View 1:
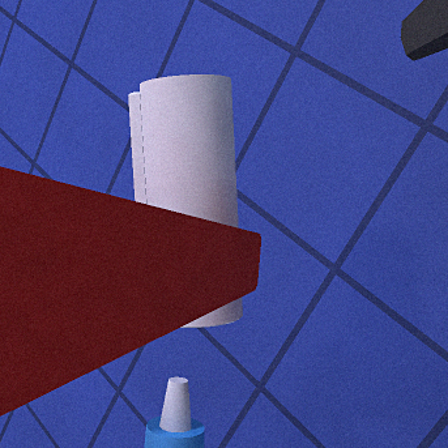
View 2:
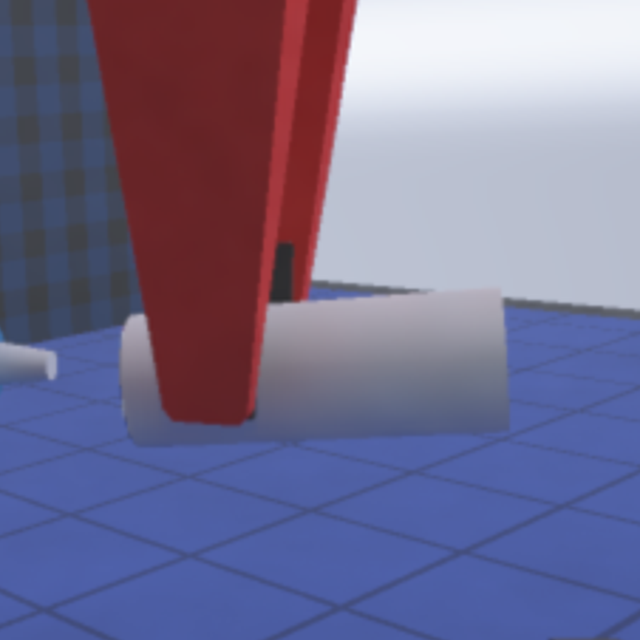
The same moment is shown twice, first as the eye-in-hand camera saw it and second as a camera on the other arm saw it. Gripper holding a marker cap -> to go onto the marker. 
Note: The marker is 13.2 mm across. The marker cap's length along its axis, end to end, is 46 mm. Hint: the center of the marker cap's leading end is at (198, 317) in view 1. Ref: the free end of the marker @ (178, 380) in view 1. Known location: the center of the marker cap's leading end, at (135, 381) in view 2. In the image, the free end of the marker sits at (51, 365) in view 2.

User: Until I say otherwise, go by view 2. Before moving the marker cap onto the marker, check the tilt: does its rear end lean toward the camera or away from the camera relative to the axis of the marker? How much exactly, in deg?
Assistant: away, 4 degrees
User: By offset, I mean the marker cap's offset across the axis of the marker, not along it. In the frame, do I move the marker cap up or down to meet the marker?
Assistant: up
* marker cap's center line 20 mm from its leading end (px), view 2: (287, 372)
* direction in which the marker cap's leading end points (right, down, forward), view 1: [0.06, 0.99, 0.08]
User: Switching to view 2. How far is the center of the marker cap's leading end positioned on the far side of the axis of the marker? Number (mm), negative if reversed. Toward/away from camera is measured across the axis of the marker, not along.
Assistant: -3.0
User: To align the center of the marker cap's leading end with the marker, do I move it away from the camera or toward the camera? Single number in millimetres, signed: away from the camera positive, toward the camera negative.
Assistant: +3.0
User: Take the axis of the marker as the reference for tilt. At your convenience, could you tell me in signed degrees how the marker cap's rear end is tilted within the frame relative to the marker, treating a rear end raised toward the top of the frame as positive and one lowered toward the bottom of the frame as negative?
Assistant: +5°
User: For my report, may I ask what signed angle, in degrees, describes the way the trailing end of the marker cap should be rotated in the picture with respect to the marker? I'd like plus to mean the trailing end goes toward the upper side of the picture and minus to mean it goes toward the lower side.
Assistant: -5°
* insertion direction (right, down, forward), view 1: [-0.06, 0.99, 0.09]
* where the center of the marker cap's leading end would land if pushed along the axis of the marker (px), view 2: (43, 378)
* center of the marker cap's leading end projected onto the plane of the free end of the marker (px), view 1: (194, 383)
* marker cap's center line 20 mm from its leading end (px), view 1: (192, 217)
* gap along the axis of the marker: 13.4 mm
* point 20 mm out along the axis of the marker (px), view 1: (184, 282)
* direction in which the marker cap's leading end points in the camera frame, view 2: [-0.95, 0.06, 0.32]
